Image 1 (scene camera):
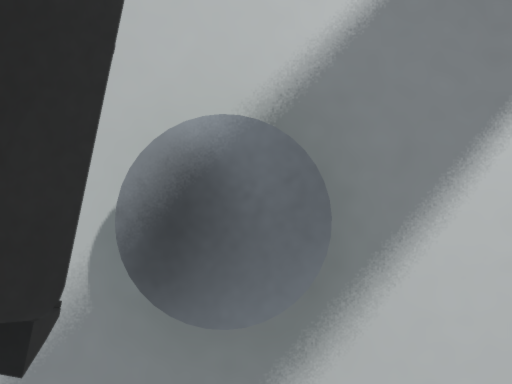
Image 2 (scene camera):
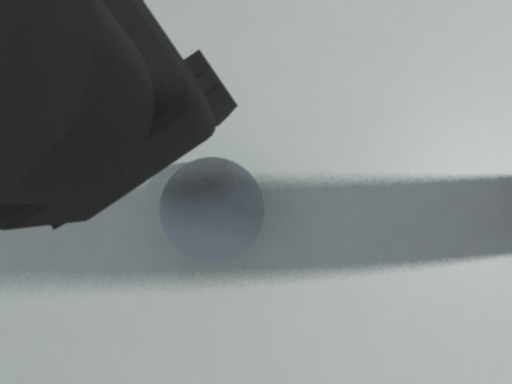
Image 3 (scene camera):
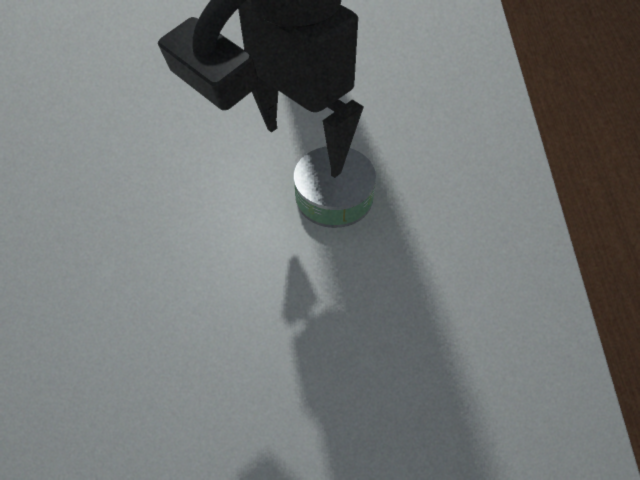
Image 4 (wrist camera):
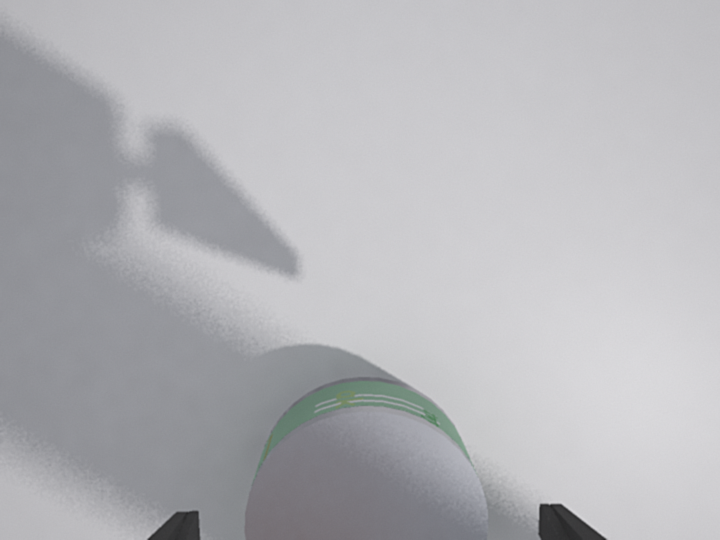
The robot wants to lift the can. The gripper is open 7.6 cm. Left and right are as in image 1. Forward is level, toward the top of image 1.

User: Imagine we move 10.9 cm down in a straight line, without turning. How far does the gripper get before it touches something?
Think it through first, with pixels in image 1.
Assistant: Path of the gripper's tip: (75, 176) to (131, 214)
Height above the table: 10.1 cm to -0.8 cm
After 10.2 cm, a finger hits the table at (138, 123).
Answer: About 10.2 cm
